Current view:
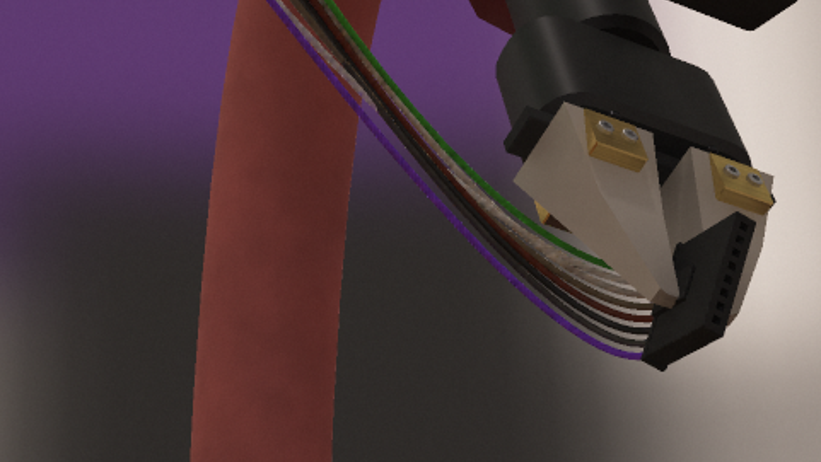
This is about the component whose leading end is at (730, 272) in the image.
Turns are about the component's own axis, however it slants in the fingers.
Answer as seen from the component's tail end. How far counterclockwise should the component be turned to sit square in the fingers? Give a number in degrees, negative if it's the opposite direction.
-14
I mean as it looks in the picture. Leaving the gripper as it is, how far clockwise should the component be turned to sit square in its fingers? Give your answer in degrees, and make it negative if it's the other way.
-14
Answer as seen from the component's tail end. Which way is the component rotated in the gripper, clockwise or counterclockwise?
Counterclockwise
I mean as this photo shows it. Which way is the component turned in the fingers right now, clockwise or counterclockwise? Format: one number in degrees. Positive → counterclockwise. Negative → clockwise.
-14
